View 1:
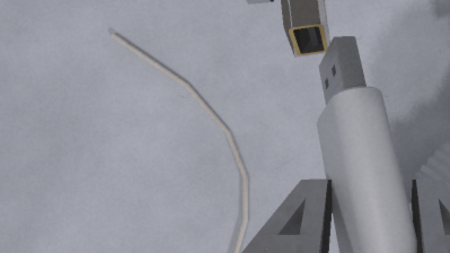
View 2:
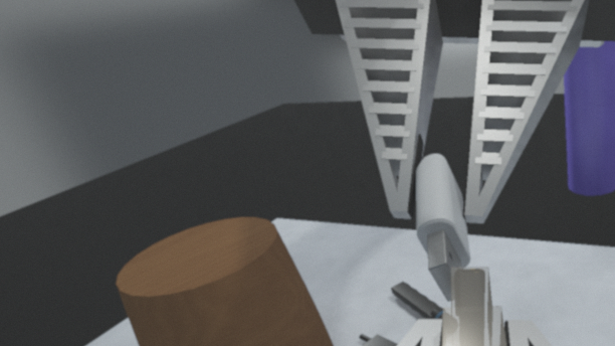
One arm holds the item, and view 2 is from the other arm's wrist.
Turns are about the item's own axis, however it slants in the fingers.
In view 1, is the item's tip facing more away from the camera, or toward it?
away

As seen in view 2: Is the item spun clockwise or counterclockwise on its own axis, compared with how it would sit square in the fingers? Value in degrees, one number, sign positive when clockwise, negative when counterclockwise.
-19

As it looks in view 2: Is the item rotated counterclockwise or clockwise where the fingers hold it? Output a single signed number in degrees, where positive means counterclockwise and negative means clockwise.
19
